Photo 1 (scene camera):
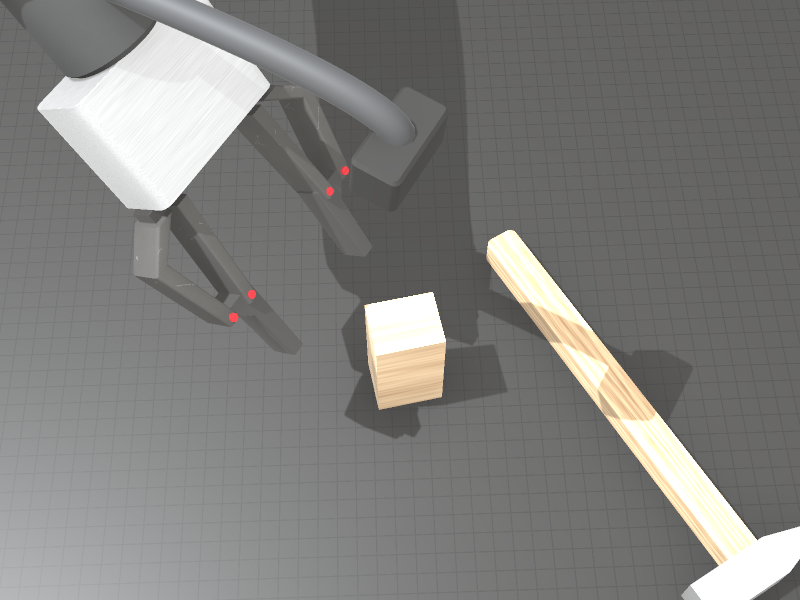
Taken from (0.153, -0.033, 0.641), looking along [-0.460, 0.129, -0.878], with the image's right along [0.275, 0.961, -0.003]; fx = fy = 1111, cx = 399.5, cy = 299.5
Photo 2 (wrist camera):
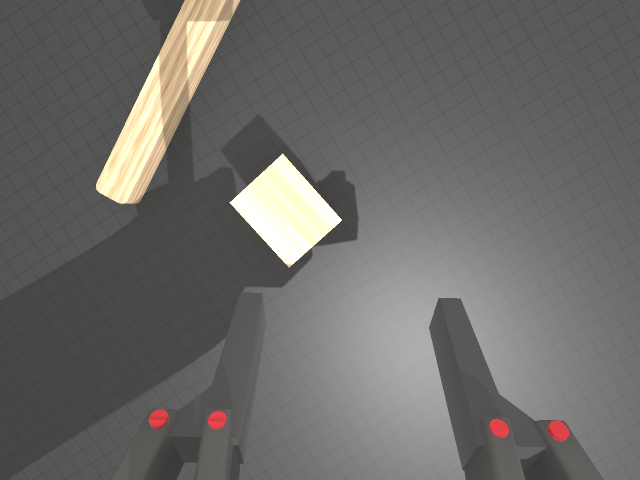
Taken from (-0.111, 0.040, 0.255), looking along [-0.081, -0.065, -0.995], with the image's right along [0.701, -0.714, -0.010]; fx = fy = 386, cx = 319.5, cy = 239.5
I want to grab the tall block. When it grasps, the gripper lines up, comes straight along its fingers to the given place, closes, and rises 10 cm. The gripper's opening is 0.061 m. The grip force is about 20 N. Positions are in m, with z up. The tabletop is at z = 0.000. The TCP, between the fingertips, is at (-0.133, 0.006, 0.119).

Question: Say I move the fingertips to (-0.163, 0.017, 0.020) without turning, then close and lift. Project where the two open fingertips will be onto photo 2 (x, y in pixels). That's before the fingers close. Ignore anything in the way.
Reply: (242, 285) and (340, 287)

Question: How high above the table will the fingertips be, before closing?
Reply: 0.020 m

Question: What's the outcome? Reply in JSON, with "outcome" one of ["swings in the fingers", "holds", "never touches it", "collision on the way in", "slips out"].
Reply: {"outcome": "never touches it"}
